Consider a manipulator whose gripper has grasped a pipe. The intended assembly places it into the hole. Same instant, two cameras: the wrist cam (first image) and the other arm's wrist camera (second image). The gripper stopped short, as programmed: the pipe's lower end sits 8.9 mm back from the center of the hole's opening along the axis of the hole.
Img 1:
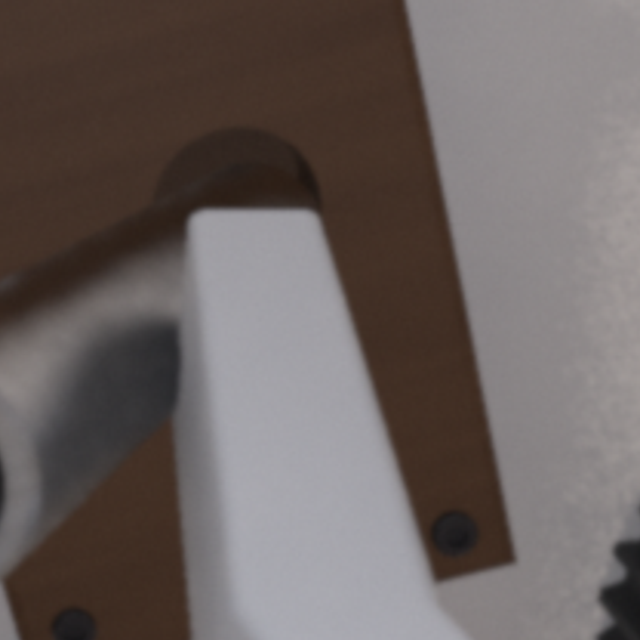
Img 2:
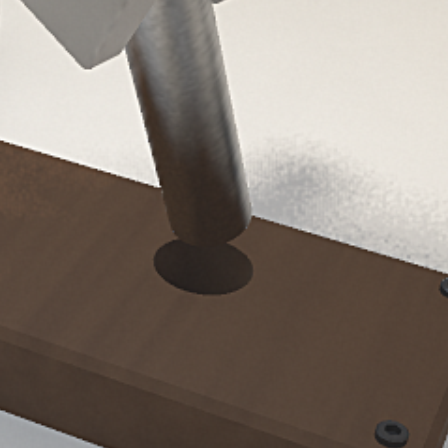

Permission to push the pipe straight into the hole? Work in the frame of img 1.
No. Swing the pipe's rear end 22° right and 3° down in the image, pivoting on its tip. Then push it straight in.
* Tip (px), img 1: [251, 236]
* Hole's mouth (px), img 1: [236, 212]
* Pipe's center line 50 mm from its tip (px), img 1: [39, 386]
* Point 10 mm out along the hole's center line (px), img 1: [253, 239]
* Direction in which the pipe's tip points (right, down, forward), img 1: [0.36, -0.23, 0.91]
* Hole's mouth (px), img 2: [203, 265]
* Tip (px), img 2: [210, 215]
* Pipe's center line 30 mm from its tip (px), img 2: [176, 63]
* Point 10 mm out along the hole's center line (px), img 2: [211, 208]
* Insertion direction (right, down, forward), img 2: [-0.06, 0.82, 0.56]
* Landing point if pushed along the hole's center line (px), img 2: [203, 265]
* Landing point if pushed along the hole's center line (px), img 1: [235, 212]
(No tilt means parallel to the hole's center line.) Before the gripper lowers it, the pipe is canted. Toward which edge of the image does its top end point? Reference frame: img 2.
Left
